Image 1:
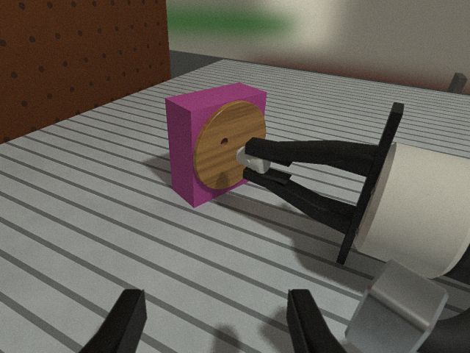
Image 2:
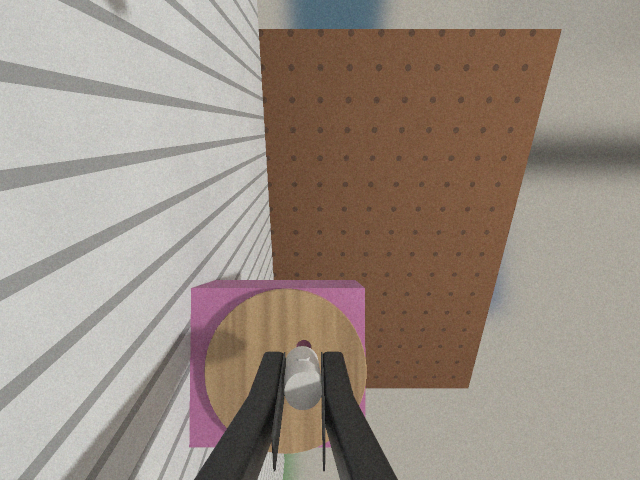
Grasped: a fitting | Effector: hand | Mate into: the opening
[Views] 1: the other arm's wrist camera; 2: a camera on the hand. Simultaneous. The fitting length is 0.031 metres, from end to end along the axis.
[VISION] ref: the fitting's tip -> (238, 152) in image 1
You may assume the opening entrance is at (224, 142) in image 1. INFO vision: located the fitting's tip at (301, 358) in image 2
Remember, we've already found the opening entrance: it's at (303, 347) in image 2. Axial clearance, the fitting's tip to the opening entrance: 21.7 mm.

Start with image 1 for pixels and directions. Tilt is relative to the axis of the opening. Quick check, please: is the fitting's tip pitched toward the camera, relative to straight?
No
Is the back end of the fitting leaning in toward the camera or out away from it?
toward
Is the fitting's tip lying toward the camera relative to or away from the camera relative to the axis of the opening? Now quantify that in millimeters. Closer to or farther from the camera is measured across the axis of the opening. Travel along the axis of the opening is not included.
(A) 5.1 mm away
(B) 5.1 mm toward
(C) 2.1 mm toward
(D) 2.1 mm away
C
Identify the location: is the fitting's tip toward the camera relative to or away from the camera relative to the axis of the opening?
toward
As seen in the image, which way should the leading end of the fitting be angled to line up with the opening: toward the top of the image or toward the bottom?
top
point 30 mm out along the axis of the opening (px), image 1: (247, 155)
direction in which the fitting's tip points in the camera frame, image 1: [-0.66, -0.38, 0.65]
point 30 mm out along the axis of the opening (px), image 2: (300, 371)
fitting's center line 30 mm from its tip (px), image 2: (303, 389)
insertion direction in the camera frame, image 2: [0.00, 0.03, 1.00]
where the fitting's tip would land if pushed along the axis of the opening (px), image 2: (303, 342)
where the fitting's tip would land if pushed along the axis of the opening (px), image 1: (222, 143)
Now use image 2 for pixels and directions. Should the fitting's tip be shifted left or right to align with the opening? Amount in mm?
right, 0.4 mm
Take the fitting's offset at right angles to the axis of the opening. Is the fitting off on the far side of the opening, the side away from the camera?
No
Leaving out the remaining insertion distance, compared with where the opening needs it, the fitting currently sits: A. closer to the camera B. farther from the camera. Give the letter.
A
